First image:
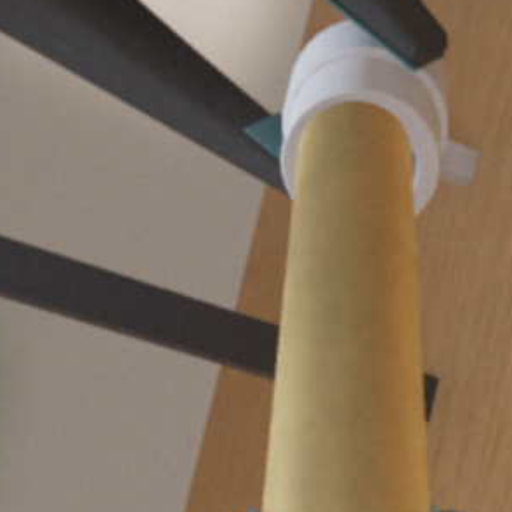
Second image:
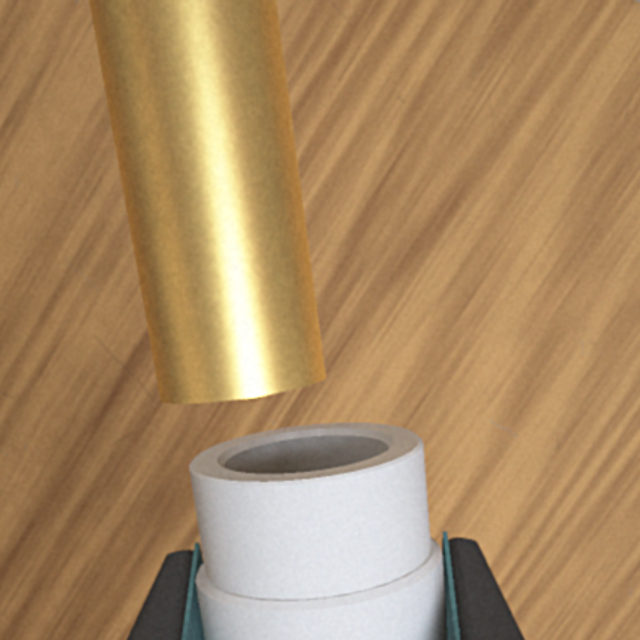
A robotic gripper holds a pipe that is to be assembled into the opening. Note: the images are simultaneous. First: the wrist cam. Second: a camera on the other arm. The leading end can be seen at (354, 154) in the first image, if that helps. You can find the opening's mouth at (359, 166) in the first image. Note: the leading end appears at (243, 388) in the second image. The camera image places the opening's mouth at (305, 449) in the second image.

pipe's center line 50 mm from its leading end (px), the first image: (351, 310)
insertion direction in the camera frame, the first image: [0.07, -0.70, 0.71]
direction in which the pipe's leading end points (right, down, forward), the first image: [0.01, -0.70, 0.71]
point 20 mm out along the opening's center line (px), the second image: (288, 297)
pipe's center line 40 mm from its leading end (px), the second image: (190, 47)
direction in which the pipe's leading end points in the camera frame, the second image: [0.13, 0.95, 0.27]
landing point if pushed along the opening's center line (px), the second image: (253, 461)
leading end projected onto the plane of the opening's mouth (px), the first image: (358, 130)

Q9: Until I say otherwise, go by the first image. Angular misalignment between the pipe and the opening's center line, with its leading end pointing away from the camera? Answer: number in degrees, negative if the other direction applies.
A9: 1

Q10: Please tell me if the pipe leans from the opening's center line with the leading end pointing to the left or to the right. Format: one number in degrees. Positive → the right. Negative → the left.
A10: -3

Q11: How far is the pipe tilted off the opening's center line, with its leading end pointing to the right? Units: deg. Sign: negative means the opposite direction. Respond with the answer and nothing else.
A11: -3

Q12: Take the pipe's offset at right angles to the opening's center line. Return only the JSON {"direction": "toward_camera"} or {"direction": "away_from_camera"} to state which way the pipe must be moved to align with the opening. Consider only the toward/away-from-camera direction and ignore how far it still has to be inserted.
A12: {"direction": "away_from_camera"}

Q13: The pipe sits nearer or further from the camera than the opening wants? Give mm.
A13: Nearer, 7.6 mm.

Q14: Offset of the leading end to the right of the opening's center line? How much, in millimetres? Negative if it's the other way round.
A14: -1.3

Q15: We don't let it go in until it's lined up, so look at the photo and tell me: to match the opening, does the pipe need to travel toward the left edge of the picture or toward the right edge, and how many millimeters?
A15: Toward the right edge, 1.3 mm

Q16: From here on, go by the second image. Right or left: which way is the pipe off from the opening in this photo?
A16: It's off to the left.
